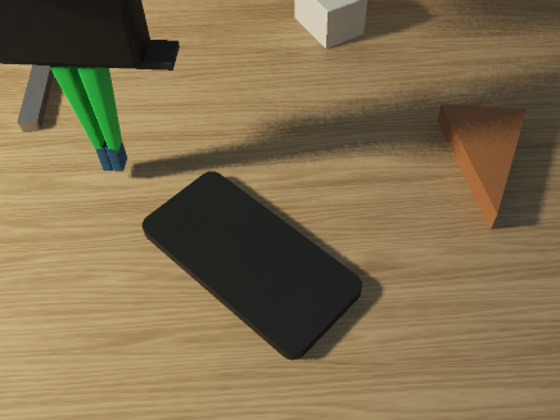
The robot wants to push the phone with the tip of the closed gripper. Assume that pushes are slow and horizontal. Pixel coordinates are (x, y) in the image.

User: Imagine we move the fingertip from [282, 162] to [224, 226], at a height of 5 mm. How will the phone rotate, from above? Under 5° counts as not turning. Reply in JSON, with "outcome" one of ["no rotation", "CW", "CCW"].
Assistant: {"outcome": "CCW"}
